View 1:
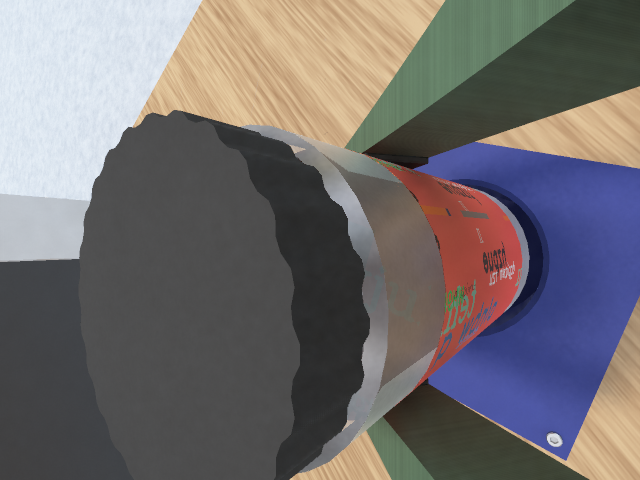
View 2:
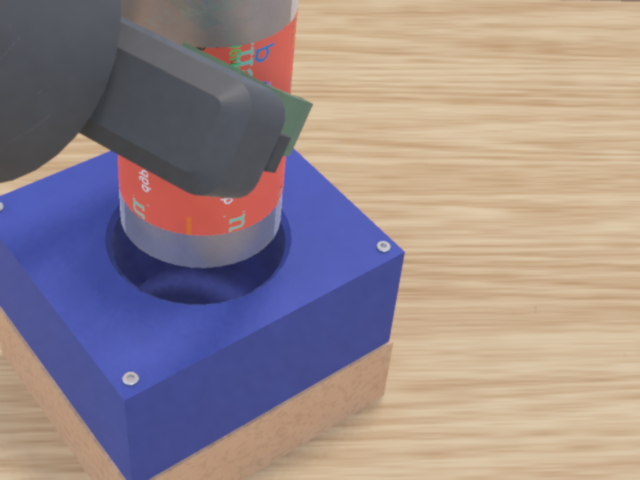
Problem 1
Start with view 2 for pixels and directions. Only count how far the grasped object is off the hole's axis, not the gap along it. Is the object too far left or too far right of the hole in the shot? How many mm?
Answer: Right, 0.7 mm
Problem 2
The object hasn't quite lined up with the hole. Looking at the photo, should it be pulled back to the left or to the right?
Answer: It should be pulled back to the left.
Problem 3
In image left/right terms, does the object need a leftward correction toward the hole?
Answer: Yes
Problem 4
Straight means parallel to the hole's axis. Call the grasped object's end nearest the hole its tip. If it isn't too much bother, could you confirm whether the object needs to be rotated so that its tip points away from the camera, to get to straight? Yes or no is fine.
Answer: Yes
